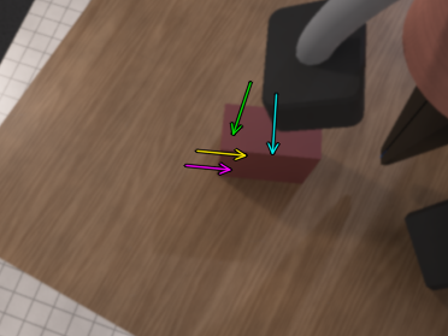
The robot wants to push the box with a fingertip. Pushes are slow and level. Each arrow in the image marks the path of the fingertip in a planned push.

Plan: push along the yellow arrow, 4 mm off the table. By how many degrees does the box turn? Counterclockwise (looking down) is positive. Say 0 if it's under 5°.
0
